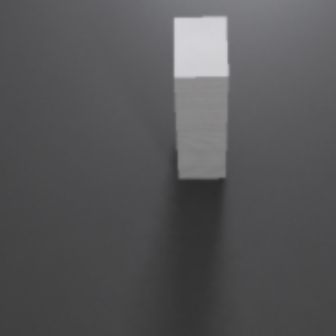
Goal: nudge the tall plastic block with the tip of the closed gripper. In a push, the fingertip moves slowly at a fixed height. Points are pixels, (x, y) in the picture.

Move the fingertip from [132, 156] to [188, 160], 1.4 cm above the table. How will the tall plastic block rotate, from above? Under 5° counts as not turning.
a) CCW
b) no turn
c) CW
a

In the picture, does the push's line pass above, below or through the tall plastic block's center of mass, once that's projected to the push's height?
Below it

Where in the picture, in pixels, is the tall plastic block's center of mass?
[201, 102]
